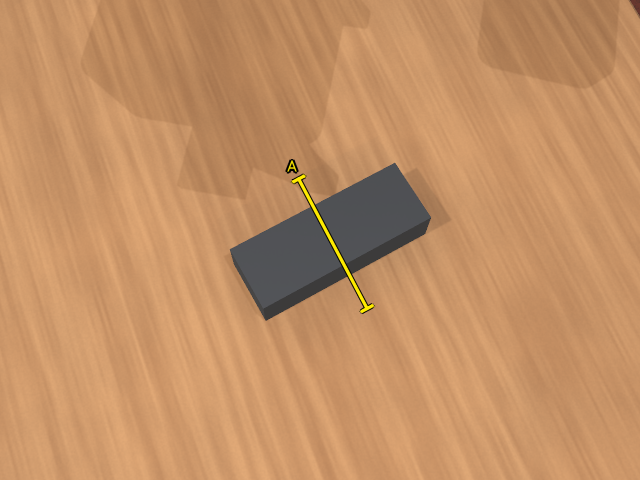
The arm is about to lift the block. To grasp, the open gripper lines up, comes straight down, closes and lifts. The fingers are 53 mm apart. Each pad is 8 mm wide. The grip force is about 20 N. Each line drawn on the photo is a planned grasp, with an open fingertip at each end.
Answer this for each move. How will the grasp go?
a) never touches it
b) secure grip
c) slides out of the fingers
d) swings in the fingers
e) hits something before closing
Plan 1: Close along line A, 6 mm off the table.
b
